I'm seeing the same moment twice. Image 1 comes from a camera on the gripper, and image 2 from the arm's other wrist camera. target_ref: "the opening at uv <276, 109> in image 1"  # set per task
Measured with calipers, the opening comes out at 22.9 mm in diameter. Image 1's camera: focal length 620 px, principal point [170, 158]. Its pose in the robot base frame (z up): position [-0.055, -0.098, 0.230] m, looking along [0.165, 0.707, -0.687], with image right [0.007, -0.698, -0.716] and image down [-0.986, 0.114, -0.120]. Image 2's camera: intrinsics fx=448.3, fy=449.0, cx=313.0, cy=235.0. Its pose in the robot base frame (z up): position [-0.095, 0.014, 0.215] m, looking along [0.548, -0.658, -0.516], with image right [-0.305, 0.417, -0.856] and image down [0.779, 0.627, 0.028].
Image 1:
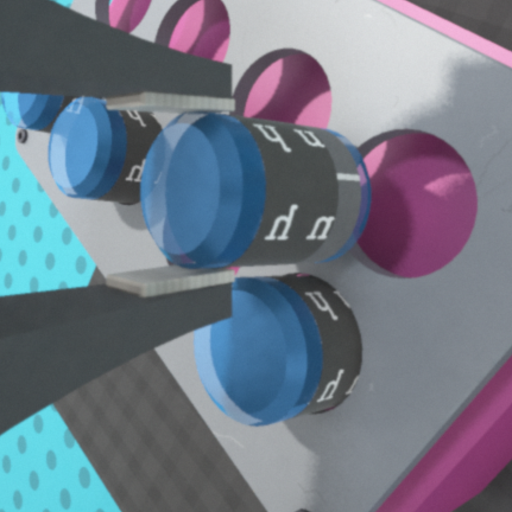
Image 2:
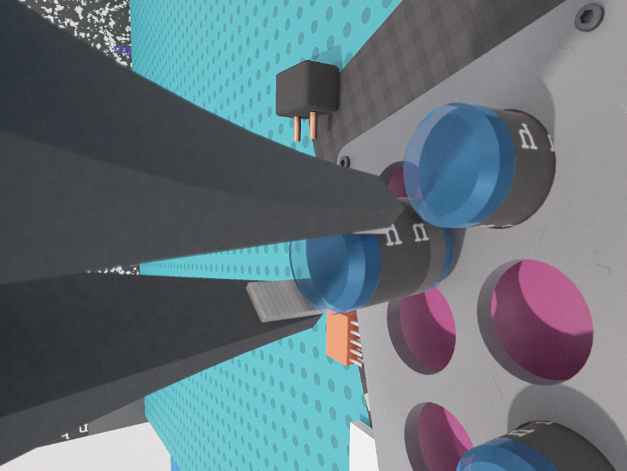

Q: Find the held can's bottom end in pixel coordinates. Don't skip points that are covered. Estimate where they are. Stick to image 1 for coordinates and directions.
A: [322, 195]
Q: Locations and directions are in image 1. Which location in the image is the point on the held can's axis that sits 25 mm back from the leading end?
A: [204, 189]
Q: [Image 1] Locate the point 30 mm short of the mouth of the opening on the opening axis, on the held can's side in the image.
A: [157, 74]
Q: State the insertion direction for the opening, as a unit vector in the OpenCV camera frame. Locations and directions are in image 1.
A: [0.72, 0.12, 0.69]
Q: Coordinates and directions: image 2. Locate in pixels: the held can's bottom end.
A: [416, 244]
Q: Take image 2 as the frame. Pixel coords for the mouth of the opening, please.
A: [418, 325]
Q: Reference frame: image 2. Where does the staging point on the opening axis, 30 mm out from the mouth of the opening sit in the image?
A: [310, 344]
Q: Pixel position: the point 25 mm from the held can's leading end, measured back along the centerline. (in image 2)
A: [335, 256]
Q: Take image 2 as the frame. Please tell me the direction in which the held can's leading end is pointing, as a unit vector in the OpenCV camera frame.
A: [0.78, -0.08, 0.62]
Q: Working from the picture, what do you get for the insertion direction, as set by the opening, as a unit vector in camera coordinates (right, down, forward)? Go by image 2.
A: [0.86, -0.03, 0.52]
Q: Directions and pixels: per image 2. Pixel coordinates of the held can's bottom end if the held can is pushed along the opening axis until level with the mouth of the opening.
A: [424, 243]
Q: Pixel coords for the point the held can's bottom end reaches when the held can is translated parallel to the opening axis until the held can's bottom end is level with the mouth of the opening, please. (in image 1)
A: [329, 196]
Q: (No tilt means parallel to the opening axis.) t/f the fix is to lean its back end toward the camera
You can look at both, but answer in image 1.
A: true
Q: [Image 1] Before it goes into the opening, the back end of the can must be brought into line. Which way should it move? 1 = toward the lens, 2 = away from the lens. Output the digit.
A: 1
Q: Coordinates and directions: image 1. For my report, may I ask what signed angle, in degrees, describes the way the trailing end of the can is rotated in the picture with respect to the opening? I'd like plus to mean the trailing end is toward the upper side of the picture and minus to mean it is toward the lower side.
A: -4°
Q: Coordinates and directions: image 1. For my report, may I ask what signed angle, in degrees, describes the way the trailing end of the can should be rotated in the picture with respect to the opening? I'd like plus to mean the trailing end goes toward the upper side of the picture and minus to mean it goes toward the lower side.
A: +4°
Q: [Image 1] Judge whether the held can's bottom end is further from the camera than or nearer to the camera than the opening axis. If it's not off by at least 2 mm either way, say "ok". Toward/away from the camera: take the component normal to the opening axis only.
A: Nearer
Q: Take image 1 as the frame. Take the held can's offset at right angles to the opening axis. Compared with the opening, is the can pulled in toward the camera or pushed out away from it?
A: Pulled in
